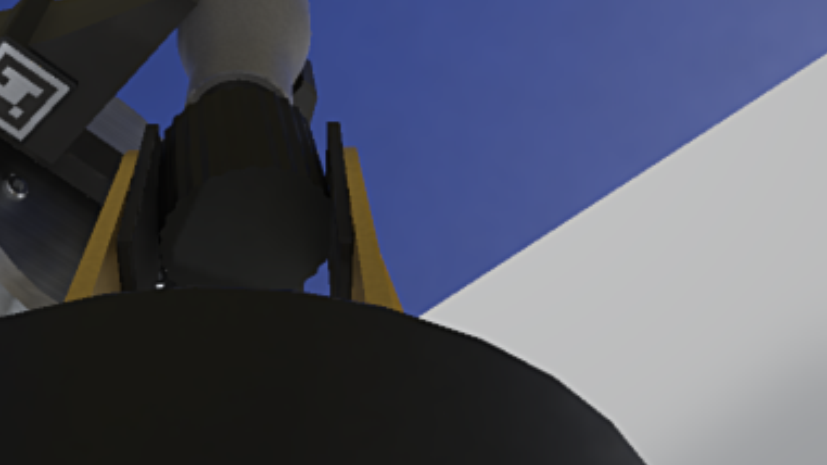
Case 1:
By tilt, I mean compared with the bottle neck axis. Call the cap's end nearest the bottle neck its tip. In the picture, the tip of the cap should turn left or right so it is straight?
right
